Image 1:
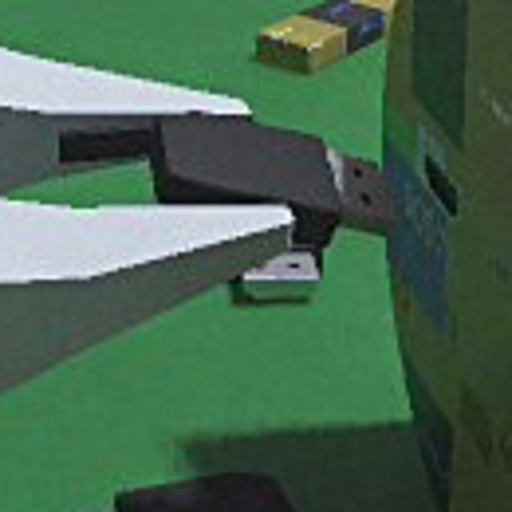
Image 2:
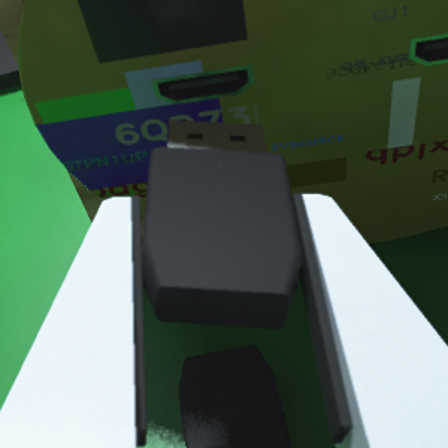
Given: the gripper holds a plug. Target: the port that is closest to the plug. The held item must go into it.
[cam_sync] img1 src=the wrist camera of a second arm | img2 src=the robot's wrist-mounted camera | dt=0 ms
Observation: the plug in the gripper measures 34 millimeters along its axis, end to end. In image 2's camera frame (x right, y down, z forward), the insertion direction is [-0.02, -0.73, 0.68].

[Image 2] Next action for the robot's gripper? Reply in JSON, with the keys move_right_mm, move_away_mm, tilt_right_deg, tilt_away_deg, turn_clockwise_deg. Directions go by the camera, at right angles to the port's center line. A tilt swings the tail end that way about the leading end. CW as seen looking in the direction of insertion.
{"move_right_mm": -0.8, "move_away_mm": -1.1, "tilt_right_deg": 3, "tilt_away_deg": 17, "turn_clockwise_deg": -12}
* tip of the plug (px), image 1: (383, 203)
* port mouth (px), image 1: (442, 187)
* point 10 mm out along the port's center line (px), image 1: (376, 194)
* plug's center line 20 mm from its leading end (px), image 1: (253, 176)
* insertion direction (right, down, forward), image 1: [0.98, -0.06, 0.20]
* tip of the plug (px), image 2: (214, 133)
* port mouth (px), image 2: (203, 86)
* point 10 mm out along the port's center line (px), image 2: (209, 134)
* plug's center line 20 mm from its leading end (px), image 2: (217, 221)
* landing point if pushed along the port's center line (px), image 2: (209, 90)
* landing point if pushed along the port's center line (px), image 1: (443, 197)
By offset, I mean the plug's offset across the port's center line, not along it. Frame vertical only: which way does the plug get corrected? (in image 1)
Toward the top
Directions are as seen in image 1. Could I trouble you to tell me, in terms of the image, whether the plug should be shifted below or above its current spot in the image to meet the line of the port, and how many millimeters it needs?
Above, 1 mm
